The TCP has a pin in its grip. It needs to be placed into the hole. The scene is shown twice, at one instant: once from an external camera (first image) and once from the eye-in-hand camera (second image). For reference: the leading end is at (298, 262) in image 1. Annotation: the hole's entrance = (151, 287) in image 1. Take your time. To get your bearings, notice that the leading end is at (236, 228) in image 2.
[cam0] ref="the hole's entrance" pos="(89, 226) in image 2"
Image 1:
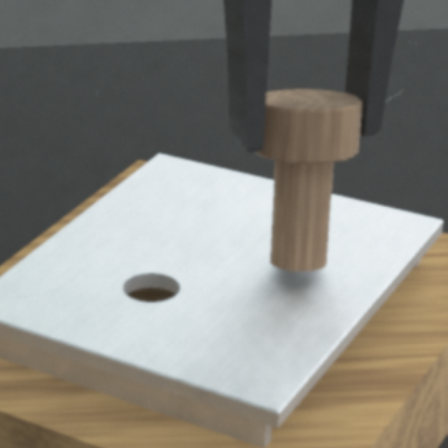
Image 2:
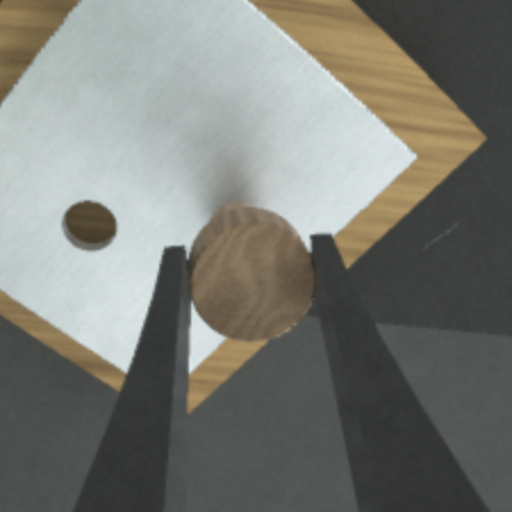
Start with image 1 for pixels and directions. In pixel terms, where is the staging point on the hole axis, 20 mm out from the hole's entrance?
(151, 208)
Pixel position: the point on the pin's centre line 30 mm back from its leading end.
(305, 132)
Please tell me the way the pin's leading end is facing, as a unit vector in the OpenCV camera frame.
[0.02, 0.93, 0.36]
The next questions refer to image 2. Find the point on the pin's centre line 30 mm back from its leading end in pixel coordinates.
(249, 271)
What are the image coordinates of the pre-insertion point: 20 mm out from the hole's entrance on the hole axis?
(75, 270)
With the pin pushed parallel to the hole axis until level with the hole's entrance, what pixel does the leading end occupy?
(236, 224)
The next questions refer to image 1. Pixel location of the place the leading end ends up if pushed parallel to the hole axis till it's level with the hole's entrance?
(297, 271)
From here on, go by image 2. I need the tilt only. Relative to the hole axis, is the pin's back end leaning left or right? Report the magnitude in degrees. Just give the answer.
right, 1°
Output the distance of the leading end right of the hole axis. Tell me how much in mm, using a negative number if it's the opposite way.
33
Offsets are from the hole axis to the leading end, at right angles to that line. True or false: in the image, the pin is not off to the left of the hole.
True
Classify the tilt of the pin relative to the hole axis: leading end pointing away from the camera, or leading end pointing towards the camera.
away
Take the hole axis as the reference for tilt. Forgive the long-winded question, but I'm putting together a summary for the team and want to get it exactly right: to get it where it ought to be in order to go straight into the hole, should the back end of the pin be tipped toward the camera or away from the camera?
Away
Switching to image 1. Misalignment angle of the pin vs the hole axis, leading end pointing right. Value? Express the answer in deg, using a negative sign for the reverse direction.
0
